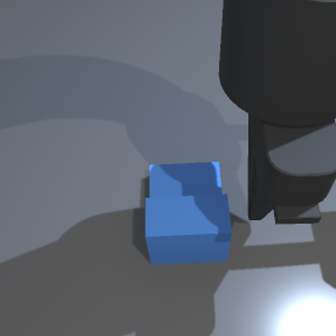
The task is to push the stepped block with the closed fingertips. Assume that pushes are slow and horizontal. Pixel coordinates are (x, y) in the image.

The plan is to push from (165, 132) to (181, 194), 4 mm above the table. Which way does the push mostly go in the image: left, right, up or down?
down

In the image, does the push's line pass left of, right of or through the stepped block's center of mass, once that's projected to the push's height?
Through it

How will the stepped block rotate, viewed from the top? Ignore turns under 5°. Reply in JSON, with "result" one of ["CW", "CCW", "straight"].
{"result": "straight"}
